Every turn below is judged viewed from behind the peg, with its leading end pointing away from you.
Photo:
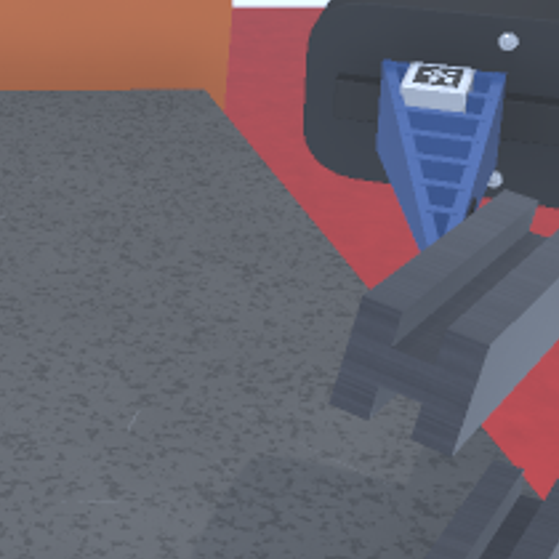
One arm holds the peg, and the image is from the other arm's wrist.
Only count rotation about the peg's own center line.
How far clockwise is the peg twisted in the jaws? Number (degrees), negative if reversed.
-10
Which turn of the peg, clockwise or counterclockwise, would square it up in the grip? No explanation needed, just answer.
Clockwise
